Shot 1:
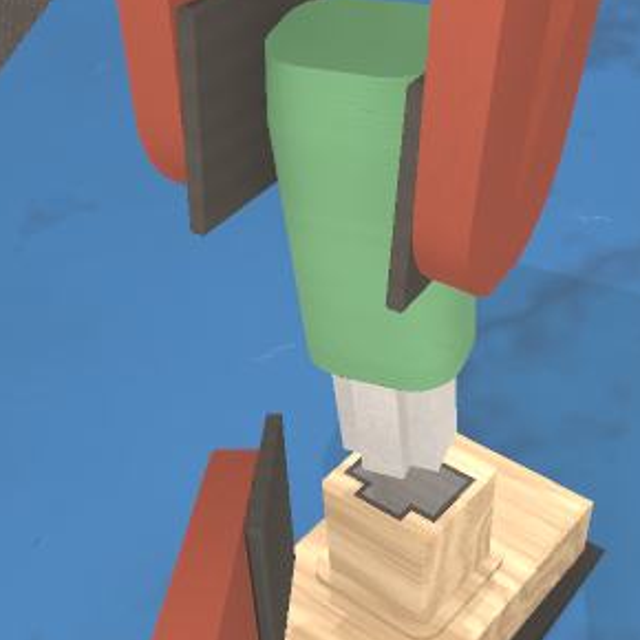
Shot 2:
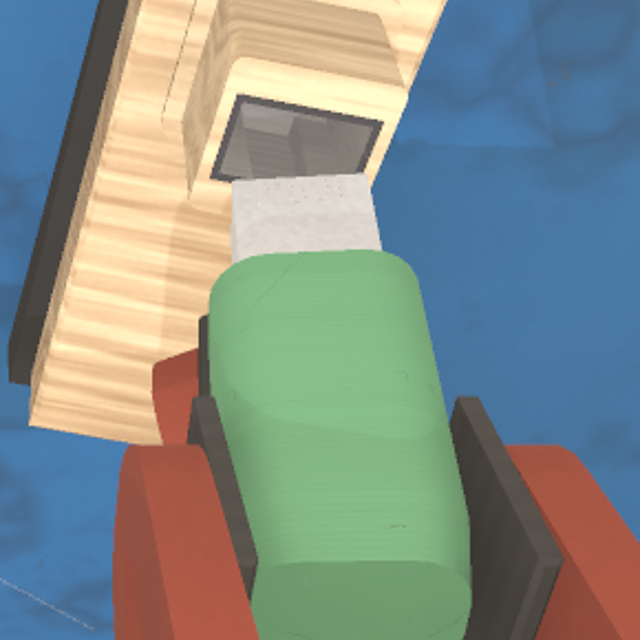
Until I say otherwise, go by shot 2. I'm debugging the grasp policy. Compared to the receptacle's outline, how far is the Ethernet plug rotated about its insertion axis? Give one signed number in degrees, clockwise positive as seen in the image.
-16°
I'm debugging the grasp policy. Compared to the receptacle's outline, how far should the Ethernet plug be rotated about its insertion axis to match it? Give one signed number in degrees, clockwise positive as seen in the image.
16°
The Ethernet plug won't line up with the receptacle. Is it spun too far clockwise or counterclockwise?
It's spun 16° too far counterclockwise.
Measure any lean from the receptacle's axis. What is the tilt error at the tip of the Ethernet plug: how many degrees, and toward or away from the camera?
4° toward the camera
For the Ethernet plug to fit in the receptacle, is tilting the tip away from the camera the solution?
Yes
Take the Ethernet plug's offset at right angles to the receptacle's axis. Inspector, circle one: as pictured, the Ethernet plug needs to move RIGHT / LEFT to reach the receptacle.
Right
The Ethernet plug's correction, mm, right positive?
1 mm
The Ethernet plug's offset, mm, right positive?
-1 mm
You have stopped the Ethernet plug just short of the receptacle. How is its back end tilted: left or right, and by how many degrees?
Left, 3°
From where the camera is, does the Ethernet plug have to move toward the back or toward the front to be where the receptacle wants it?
front
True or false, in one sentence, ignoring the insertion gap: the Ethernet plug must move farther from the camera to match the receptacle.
False, it must not move farther from the camera.
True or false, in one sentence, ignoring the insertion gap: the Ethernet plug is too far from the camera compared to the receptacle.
True, it is too far from the camera.
